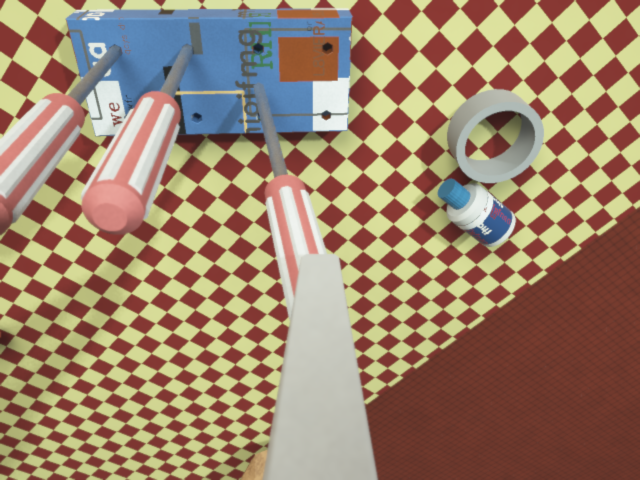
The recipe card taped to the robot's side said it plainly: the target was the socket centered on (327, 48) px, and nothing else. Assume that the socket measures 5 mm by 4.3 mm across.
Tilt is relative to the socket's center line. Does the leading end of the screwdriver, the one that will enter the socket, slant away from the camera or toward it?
toward
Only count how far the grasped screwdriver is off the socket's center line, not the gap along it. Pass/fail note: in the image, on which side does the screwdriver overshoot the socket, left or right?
Left
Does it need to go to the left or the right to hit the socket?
right
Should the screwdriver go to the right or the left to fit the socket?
It should go to the right.
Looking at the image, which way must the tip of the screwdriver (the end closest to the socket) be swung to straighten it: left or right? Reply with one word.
right
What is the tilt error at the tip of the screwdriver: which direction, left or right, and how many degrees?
Left, 7°
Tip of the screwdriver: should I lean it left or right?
Right.
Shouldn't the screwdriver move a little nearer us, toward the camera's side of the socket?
Yes
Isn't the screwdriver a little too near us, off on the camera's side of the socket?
No
